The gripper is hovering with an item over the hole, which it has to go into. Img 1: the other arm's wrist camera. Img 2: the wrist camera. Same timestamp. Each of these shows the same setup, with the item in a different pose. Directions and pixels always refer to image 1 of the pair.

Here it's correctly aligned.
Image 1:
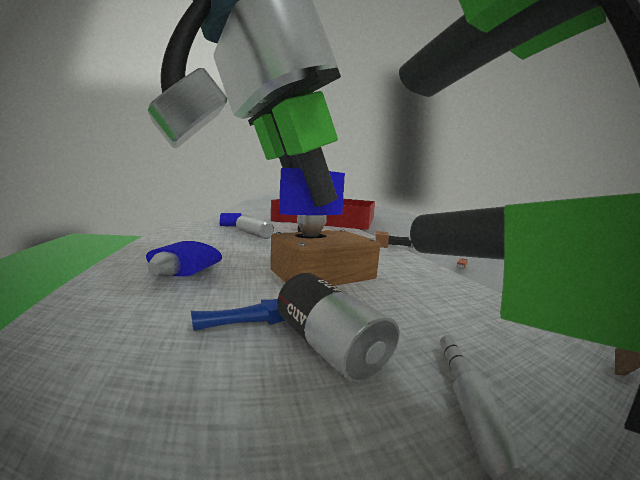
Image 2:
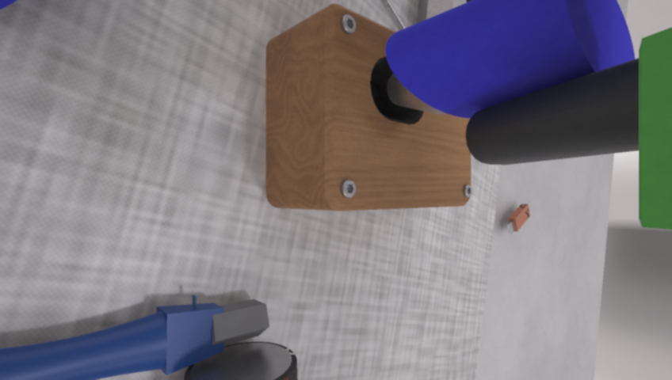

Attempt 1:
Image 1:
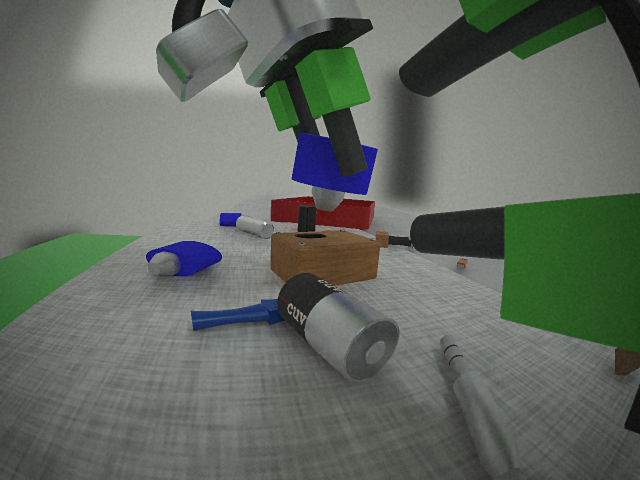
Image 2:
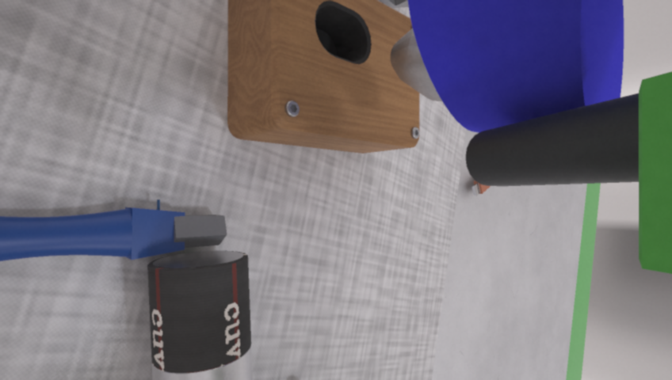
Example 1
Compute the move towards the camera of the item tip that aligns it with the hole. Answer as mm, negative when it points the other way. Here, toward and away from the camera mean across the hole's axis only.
-11.7
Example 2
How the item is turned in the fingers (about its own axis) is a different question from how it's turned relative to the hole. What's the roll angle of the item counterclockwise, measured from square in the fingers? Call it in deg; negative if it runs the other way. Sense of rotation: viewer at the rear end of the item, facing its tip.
-30
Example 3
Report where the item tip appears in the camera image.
[324, 208]
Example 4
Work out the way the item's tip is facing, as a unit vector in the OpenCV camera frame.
[-0.19, 0.90, 0.39]
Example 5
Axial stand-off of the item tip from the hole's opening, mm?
21.7 mm
